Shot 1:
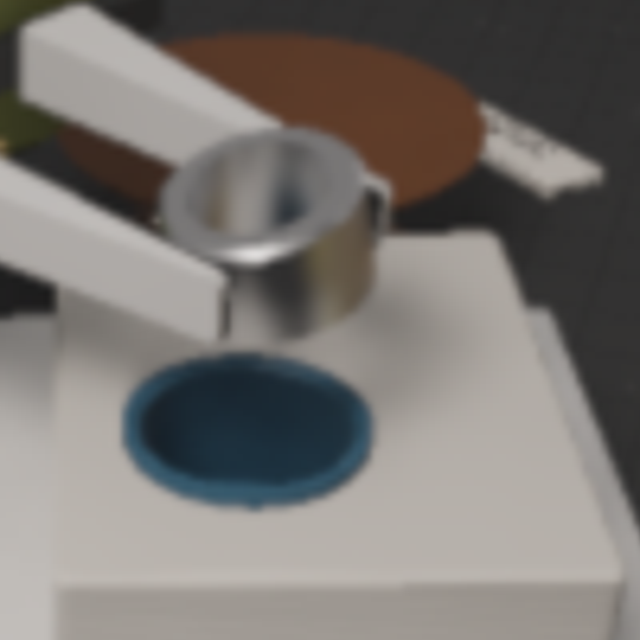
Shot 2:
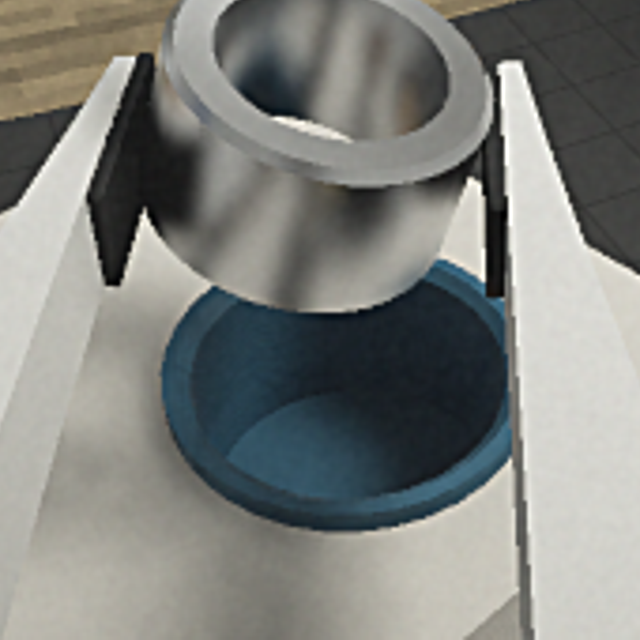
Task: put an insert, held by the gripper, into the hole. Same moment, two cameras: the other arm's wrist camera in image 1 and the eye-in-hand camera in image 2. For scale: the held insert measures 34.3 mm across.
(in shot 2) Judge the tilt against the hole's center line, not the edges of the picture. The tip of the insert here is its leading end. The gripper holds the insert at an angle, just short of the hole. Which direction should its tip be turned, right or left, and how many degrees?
Right, 15 degrees
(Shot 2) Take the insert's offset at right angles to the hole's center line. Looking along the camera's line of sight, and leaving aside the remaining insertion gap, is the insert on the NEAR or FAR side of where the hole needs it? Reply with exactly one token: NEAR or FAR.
FAR
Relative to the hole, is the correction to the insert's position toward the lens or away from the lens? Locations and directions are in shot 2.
Toward the lens
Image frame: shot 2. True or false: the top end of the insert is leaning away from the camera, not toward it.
False
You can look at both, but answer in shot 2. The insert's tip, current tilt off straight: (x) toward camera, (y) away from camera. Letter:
y
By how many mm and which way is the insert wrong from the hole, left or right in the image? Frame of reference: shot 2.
4.3 mm left
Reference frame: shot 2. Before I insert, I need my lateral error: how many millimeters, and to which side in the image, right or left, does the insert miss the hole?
4.3 mm, left
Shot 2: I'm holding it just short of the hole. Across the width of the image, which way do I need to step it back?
To the right.
